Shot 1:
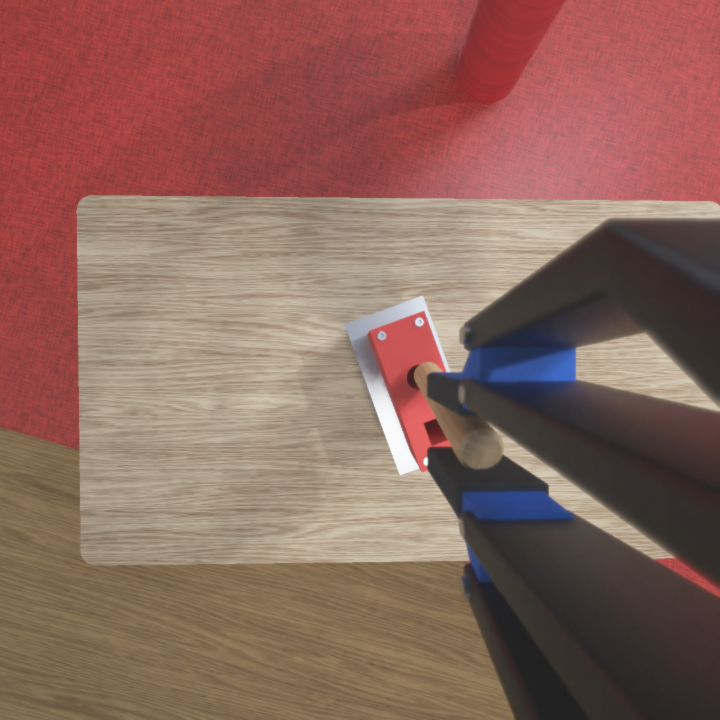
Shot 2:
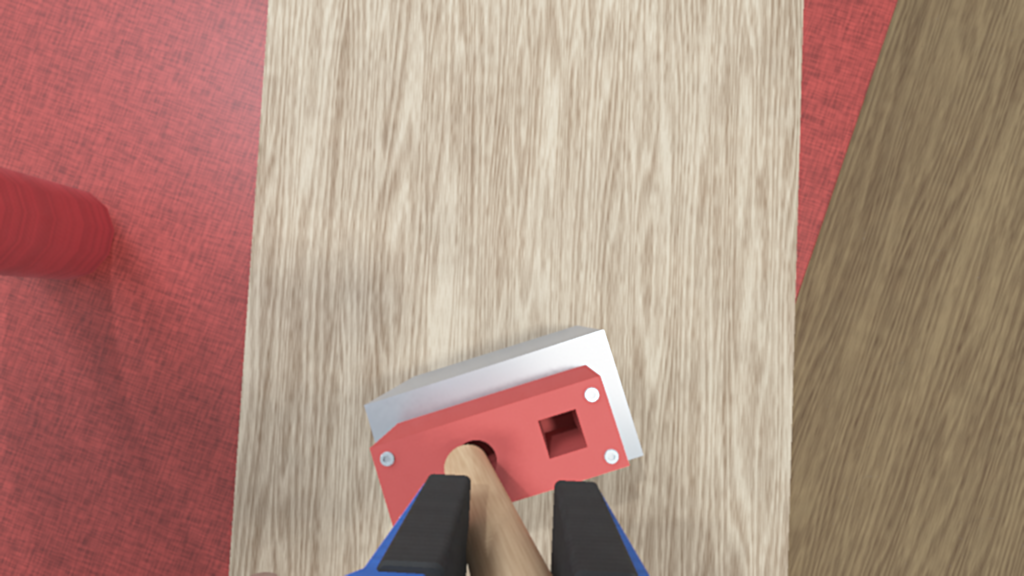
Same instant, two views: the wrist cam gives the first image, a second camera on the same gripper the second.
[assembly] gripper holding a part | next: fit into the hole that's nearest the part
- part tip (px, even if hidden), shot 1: [427, 374]
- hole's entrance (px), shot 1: [419, 377]
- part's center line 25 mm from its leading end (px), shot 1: [437, 389]
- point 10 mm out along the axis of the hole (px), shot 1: [423, 378]
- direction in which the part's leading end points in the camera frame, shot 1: [-0.02, -0.26, 0.97]
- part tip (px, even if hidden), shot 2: [465, 465]
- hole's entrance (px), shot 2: [476, 461]
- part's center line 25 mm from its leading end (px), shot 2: [477, 493]
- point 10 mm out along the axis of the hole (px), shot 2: [473, 470]
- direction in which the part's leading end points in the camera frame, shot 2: [-0.23, 0.02, 0.97]
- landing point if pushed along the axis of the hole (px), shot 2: [469, 455]
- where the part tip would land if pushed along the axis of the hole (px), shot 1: [422, 373]

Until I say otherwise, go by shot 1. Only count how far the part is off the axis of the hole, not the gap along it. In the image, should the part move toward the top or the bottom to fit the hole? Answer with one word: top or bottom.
bottom

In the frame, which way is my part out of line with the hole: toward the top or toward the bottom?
top

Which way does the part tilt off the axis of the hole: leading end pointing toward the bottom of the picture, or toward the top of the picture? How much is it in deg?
14.2° up

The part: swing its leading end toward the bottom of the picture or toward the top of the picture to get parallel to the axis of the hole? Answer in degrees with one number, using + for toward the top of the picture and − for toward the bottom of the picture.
-14.2

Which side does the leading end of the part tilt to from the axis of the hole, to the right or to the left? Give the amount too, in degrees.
0.2° right

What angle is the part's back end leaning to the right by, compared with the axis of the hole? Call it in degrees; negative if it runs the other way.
-0.2

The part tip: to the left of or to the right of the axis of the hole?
right

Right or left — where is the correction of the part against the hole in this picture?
Left
